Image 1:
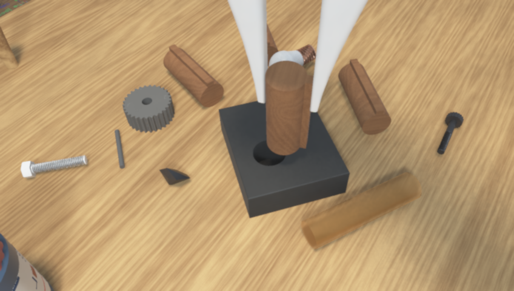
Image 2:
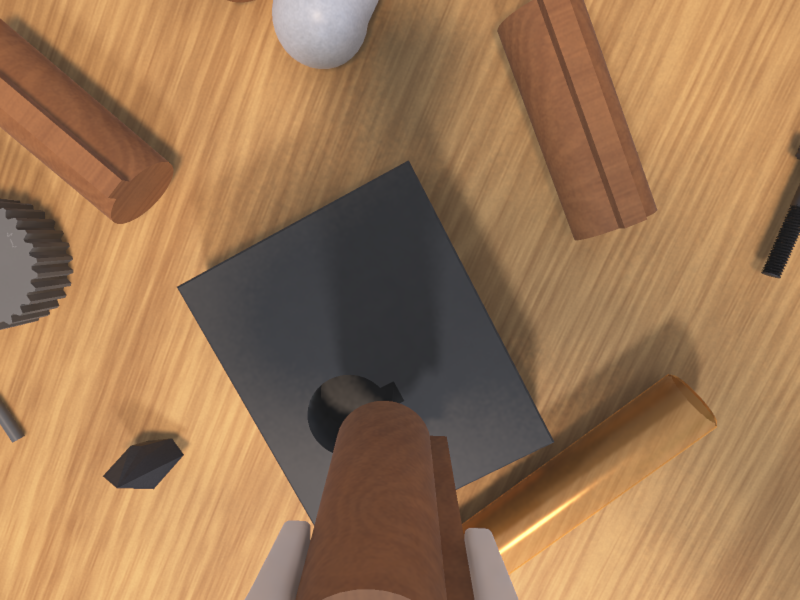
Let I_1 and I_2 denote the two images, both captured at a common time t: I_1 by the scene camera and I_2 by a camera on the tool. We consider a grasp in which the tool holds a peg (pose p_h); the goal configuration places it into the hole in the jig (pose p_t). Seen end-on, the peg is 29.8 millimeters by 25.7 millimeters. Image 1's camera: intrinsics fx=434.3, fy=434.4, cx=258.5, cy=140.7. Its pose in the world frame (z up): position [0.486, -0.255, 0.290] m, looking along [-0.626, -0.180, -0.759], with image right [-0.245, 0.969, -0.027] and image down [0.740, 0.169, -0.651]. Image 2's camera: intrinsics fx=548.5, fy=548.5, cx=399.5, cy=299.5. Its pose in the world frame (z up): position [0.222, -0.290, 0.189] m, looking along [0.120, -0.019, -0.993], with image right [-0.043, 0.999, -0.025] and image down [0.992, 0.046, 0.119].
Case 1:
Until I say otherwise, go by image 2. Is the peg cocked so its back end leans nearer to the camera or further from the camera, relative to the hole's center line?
further
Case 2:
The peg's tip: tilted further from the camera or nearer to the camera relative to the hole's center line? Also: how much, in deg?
5 degrees nearer
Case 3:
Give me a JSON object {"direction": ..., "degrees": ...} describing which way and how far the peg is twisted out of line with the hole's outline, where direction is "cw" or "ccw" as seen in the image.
{"direction": "cw", "degrees": 31}
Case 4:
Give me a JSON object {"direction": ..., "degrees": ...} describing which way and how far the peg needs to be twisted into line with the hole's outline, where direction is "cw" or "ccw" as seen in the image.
{"direction": "ccw", "degrees": 31}
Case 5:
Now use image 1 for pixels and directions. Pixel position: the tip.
[283, 140]
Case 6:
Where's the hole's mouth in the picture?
[269, 152]
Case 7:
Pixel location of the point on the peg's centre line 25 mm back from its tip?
[284, 119]
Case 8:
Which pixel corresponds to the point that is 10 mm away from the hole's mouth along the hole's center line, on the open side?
[269, 144]
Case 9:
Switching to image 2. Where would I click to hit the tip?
[383, 445]
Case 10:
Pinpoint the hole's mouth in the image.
[349, 416]
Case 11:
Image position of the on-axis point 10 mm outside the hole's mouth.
[345, 427]
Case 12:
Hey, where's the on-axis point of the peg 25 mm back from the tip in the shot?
[380, 496]
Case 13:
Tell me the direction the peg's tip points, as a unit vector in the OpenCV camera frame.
[0.01, -0.21, 0.98]
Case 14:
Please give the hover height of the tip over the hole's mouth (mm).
18.7
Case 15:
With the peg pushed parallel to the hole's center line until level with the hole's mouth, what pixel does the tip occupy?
[387, 421]
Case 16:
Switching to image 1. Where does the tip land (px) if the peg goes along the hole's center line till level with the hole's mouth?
[283, 156]
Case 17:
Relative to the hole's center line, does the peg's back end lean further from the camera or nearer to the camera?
nearer
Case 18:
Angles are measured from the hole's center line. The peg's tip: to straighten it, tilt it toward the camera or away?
Toward, by 6°.
